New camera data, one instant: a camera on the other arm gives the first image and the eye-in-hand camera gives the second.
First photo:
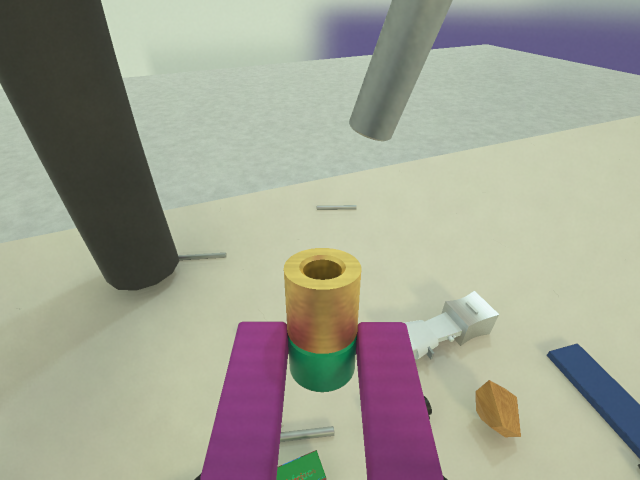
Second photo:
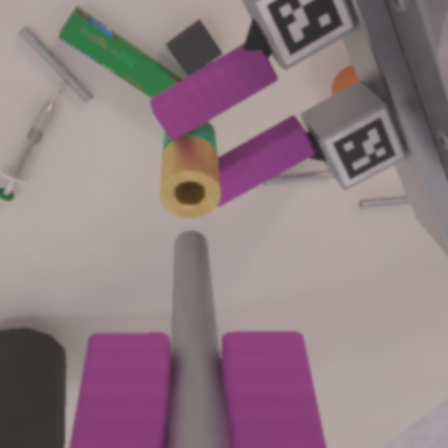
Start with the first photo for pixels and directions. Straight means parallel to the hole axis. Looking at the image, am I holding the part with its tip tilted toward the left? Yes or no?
Yes

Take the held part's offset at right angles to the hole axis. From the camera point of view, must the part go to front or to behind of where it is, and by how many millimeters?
To behind, 3.1 mm

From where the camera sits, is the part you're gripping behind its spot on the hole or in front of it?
In front

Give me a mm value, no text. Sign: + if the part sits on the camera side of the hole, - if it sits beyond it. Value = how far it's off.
3.1

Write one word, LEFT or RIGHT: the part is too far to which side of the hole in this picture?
RIGHT

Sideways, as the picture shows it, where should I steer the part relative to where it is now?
Further left

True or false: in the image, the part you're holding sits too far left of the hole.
False

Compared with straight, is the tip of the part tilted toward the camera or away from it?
The tip is tilted 9.4° away from the camera.

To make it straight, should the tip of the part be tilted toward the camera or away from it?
The tip should be tilted 9.4° toward the camera.
